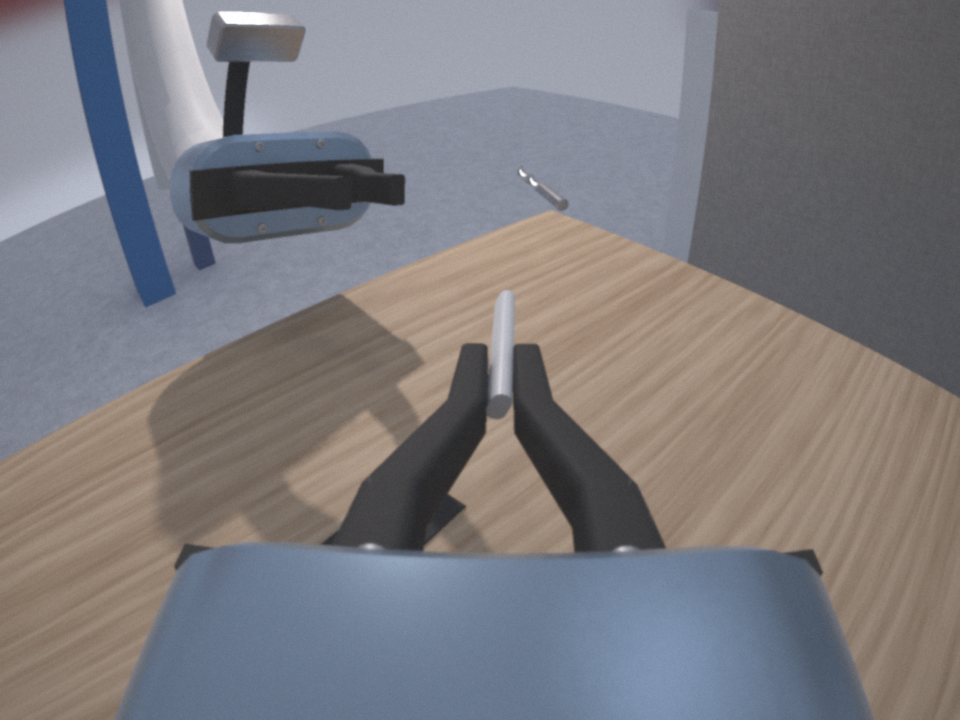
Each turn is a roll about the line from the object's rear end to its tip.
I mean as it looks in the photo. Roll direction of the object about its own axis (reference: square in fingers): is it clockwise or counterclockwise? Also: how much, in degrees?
clockwise, 24.3°
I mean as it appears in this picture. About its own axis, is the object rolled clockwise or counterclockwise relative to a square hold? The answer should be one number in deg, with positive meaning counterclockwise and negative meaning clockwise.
-24.3
